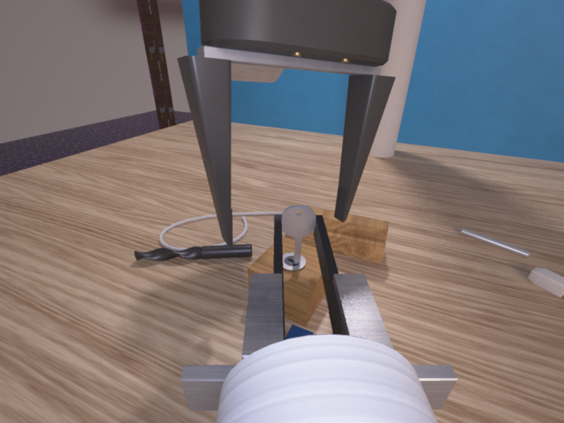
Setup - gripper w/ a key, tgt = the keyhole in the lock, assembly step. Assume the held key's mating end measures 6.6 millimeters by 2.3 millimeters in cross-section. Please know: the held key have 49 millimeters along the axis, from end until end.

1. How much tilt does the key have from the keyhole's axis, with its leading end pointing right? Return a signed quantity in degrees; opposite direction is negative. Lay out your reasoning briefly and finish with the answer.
Leading end at (296, 262)
30 mm back along its center line: (297, 230)
If it were straight, that would be at (297, 230)
The difference has a component of 0.0 px right
At about 1.39 px/mm, that's 0.0 / 1.39 = 0.0 mm
Its tail end leans asin(0.0 / 30) = 0° that way
Answer: 0
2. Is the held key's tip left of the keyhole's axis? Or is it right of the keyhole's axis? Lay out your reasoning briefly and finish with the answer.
Leading end at (296, 262), keyhole at (292, 260)
Gap along the axis ≈ 0.2 mm
Pushed straight in, it lands at (295, 262)
Its miss has a component of 3.9 px right
Scale that way ≈ 1.29 px/mm
Offset = 3.9 / 1.29 = 3.0 mm
Answer: Right
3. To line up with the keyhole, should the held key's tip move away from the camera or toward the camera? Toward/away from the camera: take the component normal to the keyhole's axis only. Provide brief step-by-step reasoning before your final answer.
Leading end at (296, 262), keyhole at (292, 260)
Gap along the axis ≈ 0.2 mm
Pushed straight in, it lands at (295, 262)
Its miss has a component of 1.8 px toward the camera
Scale that way ≈ 0.82 px/mm
Offset = 1.8 / 0.82 = 2.2 mm
Answer: Away
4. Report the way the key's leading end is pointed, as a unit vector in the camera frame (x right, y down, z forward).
[-0.02, 0.87, 0.49]
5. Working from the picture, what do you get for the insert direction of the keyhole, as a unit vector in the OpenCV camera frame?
[-0.02, 0.87, 0.49]
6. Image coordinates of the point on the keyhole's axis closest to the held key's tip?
(292, 260)
